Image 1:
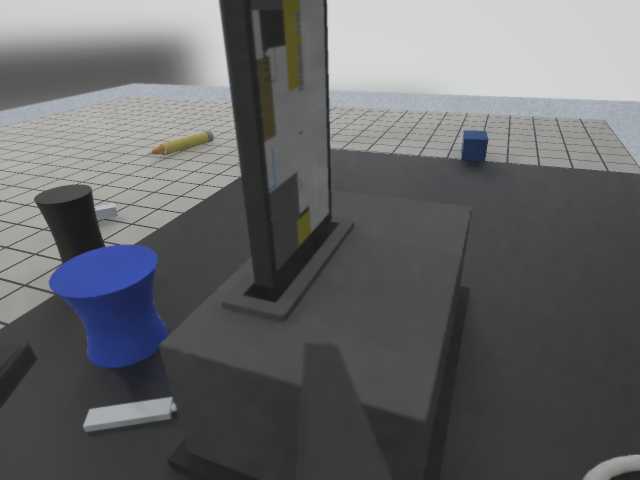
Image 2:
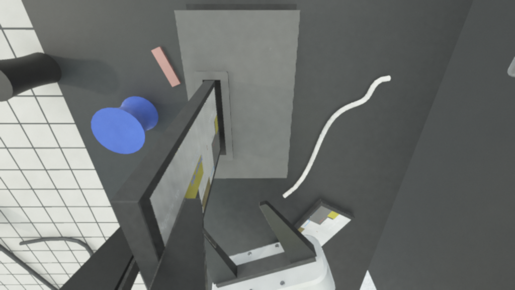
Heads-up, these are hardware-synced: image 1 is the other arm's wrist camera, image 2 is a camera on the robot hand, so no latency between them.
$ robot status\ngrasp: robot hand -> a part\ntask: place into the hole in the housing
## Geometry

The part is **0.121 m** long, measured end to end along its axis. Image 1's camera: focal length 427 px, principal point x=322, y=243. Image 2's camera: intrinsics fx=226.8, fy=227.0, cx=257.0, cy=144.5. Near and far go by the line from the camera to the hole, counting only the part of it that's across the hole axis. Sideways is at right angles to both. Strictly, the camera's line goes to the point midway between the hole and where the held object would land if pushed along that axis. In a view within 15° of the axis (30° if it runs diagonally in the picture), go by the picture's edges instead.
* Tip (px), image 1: x=298, y=248
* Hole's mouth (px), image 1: x=297, y=253
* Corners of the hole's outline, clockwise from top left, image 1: x=313, y=218, x=340, y=222, x=276, y=302, x=242, y=295
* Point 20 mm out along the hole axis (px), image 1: x=294, y=207
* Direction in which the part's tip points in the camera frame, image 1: [0.03, 0.88, 0.48]
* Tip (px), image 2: x=213, y=117
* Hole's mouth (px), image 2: x=215, y=120
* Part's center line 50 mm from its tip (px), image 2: x=199, y=151
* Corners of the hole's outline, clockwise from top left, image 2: x=202, y=79, x=220, y=79, x=226, y=155, x=211, y=155
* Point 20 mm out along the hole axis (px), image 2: x=211, y=132
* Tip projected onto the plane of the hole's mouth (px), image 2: x=213, y=117
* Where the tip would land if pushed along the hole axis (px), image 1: x=298, y=250

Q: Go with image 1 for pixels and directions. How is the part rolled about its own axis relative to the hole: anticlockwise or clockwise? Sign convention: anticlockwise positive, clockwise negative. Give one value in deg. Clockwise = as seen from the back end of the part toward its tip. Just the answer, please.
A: 0

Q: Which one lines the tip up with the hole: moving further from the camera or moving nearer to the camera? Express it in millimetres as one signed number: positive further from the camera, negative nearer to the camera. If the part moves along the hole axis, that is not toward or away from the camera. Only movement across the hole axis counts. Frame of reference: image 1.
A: -3

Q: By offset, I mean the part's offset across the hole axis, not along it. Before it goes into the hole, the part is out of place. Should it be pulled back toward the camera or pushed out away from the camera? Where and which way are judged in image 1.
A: Pulled back

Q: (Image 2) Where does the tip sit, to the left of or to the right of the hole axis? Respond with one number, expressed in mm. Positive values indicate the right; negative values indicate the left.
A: -2
